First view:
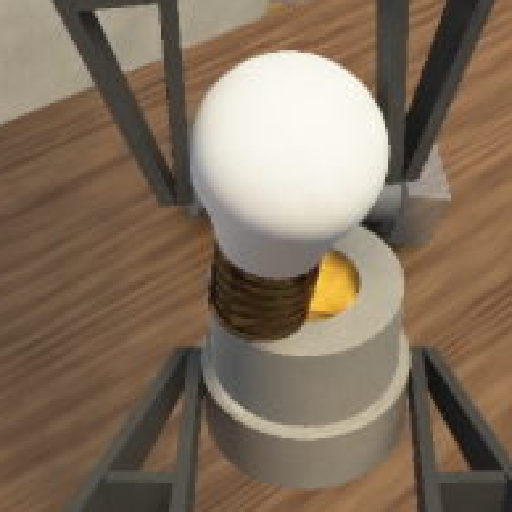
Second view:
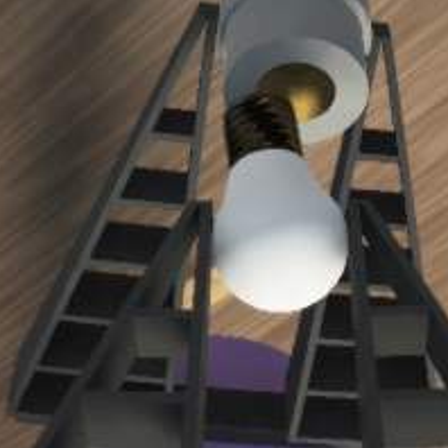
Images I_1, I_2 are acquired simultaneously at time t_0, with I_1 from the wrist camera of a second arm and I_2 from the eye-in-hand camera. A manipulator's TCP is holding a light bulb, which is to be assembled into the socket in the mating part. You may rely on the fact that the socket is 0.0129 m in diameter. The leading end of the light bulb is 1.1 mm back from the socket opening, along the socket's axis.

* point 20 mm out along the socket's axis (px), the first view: [305, 151]
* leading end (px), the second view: [258, 114]
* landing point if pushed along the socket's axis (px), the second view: [258, 110]
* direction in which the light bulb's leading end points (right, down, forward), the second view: [-0.15, -0.70, 0.70]
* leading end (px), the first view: [258, 303]
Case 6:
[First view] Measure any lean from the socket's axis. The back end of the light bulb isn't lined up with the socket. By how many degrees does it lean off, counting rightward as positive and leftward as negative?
+8°
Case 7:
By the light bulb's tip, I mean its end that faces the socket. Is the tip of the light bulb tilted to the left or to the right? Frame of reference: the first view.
The tip is tilted to the left.
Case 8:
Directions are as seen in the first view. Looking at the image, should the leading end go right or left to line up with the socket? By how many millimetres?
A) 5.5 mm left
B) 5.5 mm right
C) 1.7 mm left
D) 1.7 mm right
B
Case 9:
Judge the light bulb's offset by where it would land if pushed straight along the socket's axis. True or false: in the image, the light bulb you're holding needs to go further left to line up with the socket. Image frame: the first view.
False
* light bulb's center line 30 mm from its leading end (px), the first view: [295, 115]
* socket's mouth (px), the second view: [295, 93]
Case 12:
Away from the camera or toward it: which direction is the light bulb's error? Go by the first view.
Toward the camera.
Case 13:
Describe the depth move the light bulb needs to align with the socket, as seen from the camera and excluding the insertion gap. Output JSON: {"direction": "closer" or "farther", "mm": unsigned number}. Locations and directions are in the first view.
{"direction": "farther", "mm": 4.4}
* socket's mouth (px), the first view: [305, 281]
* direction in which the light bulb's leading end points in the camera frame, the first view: [-0.14, 0.69, 0.70]
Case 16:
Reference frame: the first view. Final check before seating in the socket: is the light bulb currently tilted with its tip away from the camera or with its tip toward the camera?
It is tilted with its tip 5° away from the camera.
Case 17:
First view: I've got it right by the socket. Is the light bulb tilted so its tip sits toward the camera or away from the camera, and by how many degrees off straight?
Tip away from the camera, 5°
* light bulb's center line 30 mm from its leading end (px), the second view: [284, 272]
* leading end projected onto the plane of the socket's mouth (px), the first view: [259, 309]
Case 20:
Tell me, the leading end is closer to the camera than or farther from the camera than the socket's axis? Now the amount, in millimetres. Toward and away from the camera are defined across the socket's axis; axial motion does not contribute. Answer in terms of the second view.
farther, 3.7 mm
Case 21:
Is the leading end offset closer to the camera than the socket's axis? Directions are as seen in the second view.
no
